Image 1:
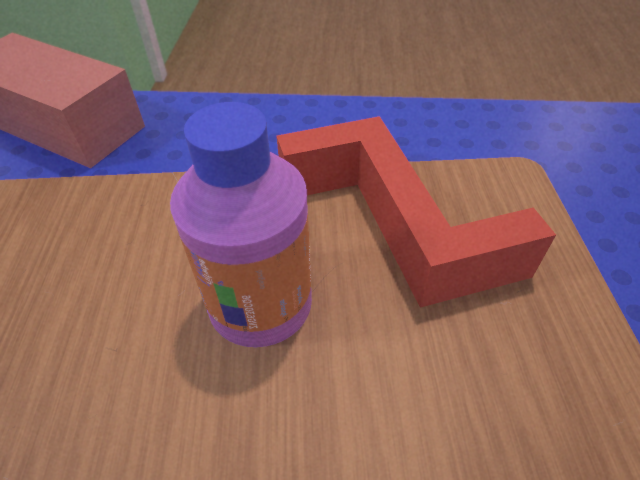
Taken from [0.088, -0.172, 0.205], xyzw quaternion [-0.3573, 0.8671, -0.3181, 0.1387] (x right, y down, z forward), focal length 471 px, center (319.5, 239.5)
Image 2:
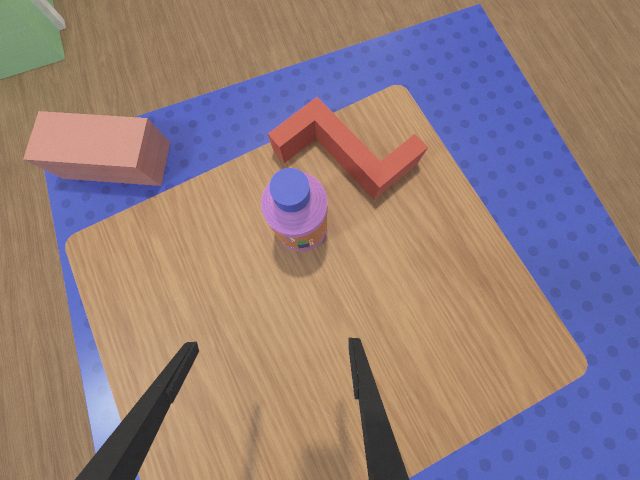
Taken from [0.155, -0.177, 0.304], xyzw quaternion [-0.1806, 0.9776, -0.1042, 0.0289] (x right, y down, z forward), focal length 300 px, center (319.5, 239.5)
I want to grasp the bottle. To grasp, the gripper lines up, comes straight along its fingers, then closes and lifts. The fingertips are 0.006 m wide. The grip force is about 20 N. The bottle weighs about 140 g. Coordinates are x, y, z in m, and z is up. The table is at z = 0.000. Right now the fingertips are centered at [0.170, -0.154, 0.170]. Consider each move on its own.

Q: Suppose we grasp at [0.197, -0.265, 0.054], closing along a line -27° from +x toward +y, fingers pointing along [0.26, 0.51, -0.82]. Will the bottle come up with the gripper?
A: No.

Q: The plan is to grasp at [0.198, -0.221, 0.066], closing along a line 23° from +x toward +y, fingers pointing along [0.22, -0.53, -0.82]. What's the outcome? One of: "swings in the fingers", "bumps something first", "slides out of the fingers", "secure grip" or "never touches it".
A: slides out of the fingers

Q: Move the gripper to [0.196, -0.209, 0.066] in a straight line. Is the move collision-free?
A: Yes

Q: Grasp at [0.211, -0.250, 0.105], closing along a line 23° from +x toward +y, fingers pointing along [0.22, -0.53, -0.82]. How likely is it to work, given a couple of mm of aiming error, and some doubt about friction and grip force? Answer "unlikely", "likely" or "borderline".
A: likely

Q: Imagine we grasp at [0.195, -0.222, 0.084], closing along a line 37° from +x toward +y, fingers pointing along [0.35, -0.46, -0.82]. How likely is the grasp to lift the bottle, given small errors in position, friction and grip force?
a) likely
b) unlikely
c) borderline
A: b

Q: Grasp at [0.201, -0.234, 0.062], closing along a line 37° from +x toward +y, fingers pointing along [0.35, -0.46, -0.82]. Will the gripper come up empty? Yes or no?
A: No

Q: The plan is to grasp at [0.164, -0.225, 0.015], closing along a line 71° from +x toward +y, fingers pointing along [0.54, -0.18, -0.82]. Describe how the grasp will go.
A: The fingers miss it, and close on air.

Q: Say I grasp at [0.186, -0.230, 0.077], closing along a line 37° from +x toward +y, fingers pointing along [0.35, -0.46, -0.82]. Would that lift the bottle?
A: No

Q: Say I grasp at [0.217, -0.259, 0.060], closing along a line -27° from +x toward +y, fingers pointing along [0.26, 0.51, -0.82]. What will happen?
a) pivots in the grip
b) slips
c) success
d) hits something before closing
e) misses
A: d

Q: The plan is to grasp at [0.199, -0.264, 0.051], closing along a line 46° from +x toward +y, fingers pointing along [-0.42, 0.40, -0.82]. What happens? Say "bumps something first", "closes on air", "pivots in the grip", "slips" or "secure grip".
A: bumps something first

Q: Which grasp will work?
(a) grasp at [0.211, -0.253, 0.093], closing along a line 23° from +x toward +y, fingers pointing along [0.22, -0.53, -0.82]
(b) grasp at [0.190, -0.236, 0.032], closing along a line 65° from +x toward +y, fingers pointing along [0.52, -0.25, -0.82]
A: (a)
